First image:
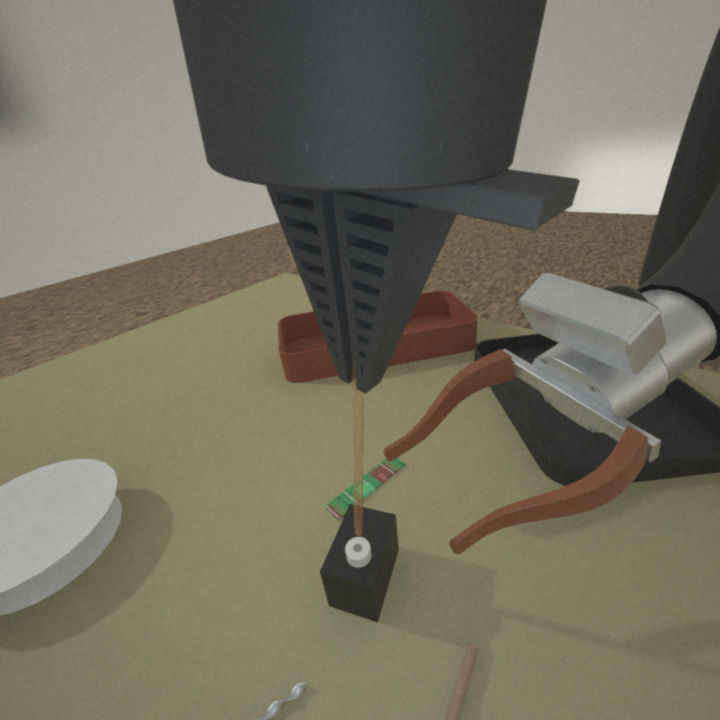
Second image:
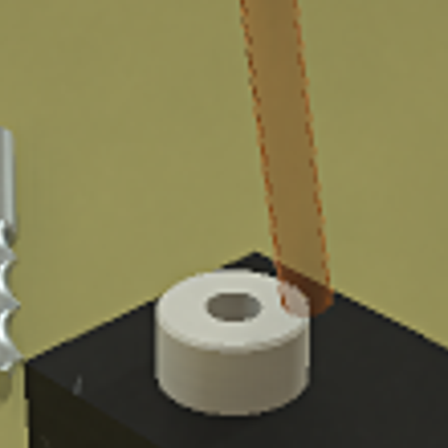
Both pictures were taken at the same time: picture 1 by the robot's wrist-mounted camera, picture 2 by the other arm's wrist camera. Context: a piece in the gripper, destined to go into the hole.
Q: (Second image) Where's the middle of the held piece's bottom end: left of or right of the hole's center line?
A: Right
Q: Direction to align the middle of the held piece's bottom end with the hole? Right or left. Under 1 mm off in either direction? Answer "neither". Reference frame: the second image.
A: Left
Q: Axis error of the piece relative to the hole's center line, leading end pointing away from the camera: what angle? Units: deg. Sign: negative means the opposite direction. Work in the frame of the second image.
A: 3
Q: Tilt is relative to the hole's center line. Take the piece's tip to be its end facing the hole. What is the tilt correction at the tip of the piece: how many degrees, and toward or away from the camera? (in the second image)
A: 3° toward the camera
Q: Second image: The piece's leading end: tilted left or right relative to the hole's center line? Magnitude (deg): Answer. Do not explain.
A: Right, 8 degrees
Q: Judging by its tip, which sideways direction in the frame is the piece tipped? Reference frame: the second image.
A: Right
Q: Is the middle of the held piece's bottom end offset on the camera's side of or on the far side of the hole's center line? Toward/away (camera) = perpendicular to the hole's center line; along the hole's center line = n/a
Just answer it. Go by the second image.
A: Camera's side
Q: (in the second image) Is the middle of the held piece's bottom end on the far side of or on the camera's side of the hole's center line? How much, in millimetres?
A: Camera's side, 3.7 mm
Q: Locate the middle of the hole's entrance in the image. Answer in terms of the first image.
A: (357, 547)
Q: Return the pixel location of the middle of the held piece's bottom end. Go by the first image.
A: (358, 532)
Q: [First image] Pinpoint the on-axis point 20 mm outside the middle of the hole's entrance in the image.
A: (353, 523)
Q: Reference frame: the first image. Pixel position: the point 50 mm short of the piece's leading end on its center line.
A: (358, 473)
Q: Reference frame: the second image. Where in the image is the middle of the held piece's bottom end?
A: (306, 302)
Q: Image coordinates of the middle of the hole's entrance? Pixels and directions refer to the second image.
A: (233, 306)
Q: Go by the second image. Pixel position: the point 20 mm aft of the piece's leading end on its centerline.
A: (279, 85)
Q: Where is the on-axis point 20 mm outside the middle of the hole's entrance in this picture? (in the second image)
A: (235, 90)
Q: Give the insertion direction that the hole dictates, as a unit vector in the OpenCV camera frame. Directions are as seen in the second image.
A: [0.00, 0.82, 0.58]
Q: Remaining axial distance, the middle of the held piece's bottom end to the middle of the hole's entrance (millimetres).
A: 2.8 mm
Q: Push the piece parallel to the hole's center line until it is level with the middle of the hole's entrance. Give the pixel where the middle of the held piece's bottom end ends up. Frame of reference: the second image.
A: (305, 331)
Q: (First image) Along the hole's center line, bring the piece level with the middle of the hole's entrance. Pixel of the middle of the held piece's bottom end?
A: (359, 535)
